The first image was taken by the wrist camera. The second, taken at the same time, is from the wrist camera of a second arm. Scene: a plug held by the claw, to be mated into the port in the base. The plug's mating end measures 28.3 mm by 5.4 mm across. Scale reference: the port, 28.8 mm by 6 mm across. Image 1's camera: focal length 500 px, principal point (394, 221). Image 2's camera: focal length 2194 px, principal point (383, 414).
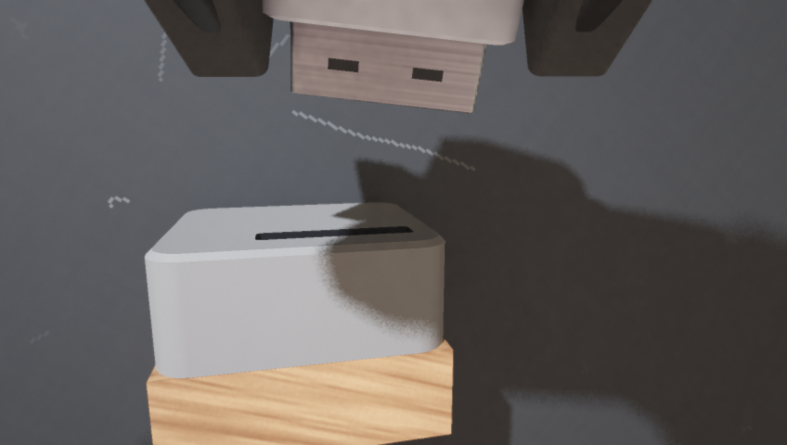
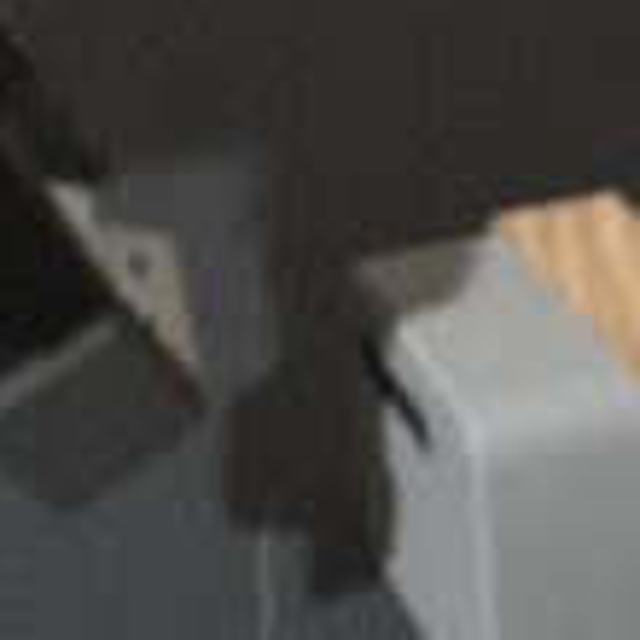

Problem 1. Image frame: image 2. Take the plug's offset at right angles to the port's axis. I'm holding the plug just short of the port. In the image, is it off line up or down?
up
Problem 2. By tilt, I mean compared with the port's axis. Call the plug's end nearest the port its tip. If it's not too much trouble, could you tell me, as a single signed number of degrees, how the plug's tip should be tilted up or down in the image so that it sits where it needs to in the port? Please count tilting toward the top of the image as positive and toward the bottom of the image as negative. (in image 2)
+20°
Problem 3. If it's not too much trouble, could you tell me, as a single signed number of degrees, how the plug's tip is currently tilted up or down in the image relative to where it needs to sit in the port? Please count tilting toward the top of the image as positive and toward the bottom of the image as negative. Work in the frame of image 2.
-20°
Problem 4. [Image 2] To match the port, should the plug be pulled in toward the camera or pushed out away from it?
Pulled in
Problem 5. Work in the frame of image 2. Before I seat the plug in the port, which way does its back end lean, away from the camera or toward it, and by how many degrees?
Toward the camera, by 9 degrees.
